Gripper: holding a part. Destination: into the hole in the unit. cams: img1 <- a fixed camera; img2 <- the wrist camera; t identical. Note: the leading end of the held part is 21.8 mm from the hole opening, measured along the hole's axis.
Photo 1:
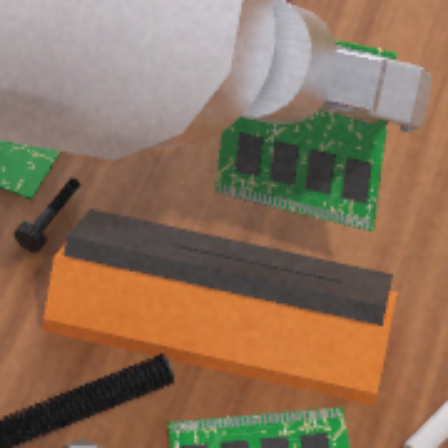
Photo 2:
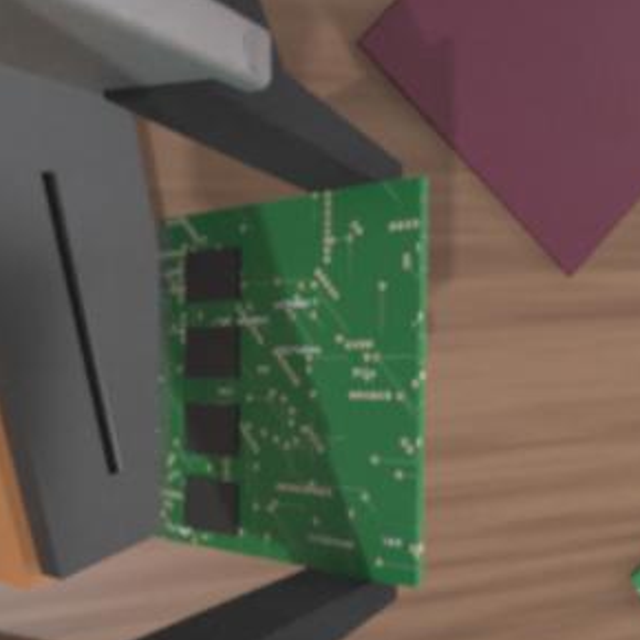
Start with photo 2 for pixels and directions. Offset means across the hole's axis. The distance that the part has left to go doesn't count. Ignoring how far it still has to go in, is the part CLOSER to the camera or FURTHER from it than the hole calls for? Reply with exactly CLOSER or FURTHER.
FURTHER
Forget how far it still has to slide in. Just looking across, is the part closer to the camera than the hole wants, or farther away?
farther away
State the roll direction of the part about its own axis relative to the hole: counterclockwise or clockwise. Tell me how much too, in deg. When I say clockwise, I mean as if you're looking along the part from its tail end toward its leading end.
clockwise, 15.1°
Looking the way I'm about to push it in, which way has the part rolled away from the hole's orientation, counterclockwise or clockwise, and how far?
Clockwise, 15.1°.
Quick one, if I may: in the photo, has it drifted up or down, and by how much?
Down, 8.8 mm
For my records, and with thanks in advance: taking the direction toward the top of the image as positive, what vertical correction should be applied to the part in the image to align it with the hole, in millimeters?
+8.8 mm
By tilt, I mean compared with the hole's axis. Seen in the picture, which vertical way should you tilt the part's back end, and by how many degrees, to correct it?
Down, 2.4°
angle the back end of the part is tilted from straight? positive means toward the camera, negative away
+3.4°
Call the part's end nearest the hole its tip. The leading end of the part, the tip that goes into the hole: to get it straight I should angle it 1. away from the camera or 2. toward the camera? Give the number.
2
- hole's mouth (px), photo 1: [257, 263]
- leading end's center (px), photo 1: [292, 211]
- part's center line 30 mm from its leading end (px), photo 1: [302, 131]
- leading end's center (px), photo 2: [161, 379]
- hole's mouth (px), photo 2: [83, 330]
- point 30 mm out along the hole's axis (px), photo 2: [179, 333]
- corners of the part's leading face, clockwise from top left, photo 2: [158, 224], [166, 226], [163, 531], [156, 532]
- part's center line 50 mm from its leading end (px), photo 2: [346, 381]
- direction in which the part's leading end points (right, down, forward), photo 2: [-0.83, -0.02, 0.55]
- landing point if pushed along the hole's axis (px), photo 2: [93, 373]
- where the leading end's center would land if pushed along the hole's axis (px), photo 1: [282, 268]
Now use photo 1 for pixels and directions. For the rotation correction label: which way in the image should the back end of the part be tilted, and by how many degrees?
Right, 3.4°
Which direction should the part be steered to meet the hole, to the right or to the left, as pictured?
It should be steered to the left.
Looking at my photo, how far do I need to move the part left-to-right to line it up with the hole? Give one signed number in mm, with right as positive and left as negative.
-9.2 mm
